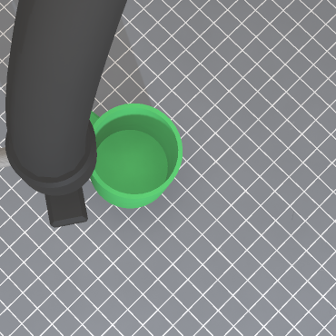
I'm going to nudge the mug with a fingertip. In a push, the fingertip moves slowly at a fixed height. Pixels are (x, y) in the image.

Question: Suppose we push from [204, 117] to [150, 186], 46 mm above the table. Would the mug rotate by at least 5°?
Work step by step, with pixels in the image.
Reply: In the image, it goes mostly down.
The center of mass is at [126, 156].
The push's line passes right of the center of mass.
Pushing down, right of the center of mass, turns it clockwise.
Answer: Yes
